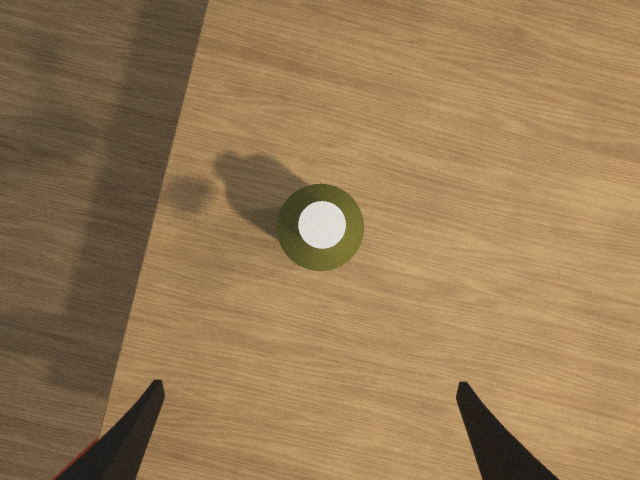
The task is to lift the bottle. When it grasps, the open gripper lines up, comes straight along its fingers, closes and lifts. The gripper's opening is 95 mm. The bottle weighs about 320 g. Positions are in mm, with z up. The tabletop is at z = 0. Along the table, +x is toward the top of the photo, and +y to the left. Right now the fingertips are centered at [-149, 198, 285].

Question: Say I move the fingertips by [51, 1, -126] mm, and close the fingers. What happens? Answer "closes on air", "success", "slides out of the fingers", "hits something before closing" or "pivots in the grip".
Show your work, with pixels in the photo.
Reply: Open fingertips: [236, 233] and [384, 235]
Their height above the table: 159 mm
Way in: clear.
The fingers overlap it by 22 mm from their tips.
Width at the pads: 27 mm
Once gripped, the pads press on it about 15° from head-on.
Weight: about 320 g
Center of mass: [319, 229]
The pads can hold that.
Answer: success
